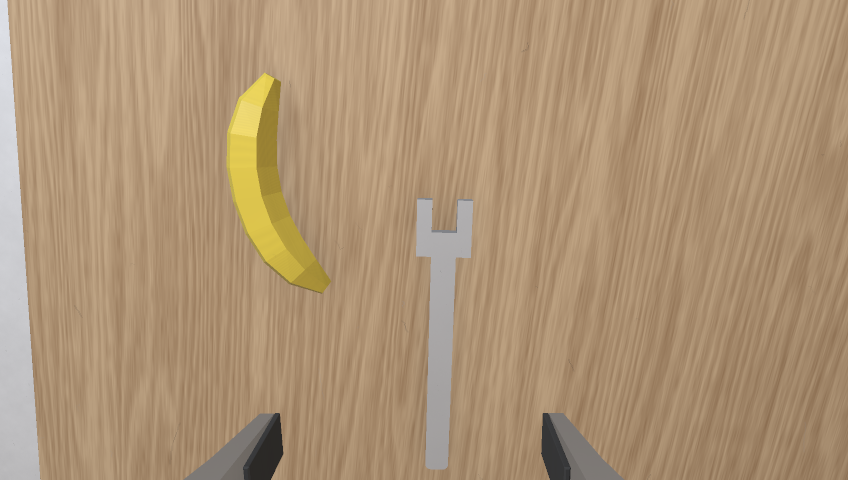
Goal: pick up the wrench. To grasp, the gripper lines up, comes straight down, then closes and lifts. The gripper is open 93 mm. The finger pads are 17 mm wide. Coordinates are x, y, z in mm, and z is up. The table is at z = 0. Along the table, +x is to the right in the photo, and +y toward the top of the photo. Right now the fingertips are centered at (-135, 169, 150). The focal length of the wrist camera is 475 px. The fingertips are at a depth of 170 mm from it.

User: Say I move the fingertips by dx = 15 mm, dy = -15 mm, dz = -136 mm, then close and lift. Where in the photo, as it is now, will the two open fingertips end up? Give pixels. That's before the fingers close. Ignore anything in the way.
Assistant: (373, 328) and (517, 327)

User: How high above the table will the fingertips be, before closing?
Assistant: 13 mm

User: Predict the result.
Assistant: The fingers miss it, and close on air.

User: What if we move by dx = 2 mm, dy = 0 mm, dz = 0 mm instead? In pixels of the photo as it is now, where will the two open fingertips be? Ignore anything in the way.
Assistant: (288, 433) and (548, 433)

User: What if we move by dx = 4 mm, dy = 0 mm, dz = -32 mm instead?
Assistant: (315, 387) and (535, 386)

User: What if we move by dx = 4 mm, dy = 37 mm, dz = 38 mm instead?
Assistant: (243, 395) and (595, 394)

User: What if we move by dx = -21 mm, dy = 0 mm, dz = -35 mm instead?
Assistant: (260, 383) and (475, 383)

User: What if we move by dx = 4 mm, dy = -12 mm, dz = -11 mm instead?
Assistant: (302, 445) and (544, 445)

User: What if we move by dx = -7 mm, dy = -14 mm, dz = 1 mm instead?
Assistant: (263, 469) and (520, 470)

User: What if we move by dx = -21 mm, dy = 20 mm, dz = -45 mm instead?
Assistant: (263, 332) and (472, 330)
